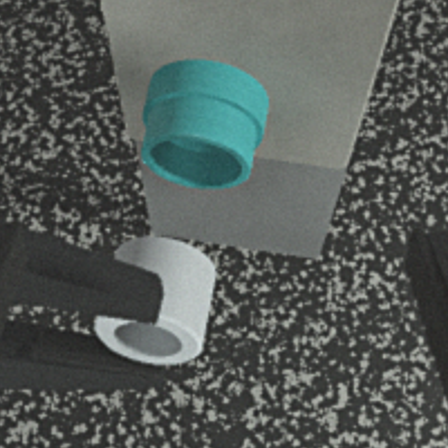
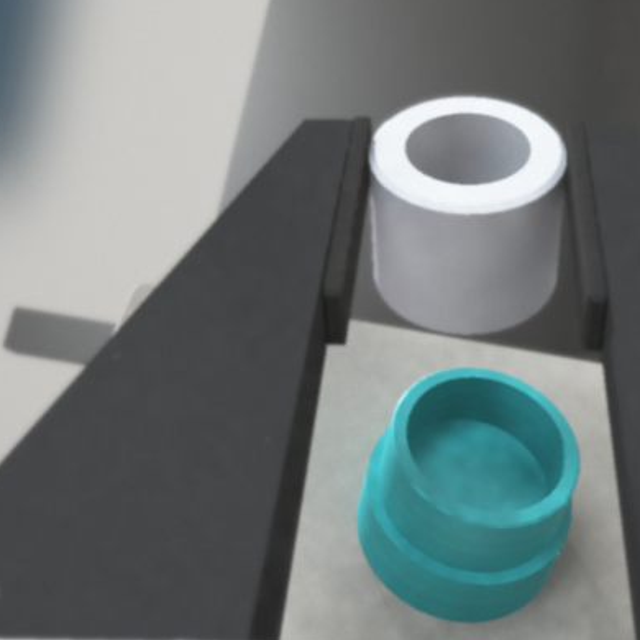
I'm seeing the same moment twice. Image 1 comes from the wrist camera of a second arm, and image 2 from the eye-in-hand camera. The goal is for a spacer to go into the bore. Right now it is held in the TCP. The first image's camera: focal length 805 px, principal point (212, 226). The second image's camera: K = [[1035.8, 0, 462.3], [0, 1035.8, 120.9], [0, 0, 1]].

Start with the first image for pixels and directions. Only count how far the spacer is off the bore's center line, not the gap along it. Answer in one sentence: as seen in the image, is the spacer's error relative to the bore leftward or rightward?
Its error is leftward.

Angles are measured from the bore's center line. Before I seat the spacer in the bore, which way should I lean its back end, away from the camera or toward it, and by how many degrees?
Away from the camera, by 11 degrees.

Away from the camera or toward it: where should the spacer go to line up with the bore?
Away from it

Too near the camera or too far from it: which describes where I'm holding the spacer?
Too near the camera.

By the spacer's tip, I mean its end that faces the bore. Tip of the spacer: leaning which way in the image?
Right

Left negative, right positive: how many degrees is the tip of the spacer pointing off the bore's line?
2°

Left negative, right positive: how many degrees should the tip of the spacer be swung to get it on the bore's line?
-2°
